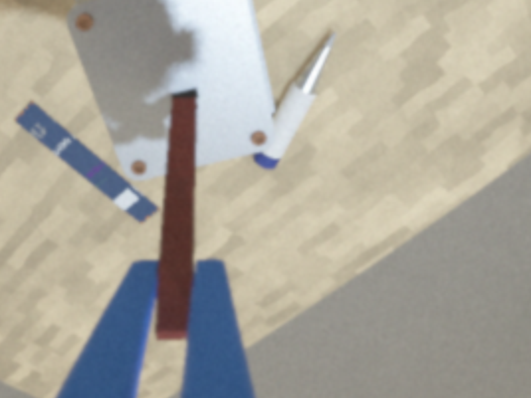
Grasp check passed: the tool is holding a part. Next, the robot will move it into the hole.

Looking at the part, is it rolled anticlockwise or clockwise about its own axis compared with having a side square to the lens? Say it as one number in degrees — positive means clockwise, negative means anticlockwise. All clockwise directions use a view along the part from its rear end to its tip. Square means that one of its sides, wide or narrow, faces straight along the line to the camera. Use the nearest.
-6.4

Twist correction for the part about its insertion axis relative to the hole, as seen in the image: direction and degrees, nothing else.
counterclockwise 12.0°

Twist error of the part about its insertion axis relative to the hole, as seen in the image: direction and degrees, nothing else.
clockwise 12.0°

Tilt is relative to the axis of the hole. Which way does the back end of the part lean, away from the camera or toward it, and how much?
Away from the camera, 9.3 degrees.

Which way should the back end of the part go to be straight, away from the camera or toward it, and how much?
Toward the camera, 9.3 degrees.
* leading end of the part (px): (184, 101)
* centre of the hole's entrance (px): (185, 95)
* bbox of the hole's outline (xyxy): [170, 87, 199, 104]
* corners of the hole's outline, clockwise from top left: (170, 93), (196, 87), (199, 97), (173, 104)
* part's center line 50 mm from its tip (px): (178, 225)
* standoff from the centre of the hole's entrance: 4.4 mm
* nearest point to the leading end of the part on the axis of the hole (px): (185, 101)
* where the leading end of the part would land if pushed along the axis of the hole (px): (184, 95)
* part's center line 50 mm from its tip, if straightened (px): (185, 198)
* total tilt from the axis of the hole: 9.6 deg
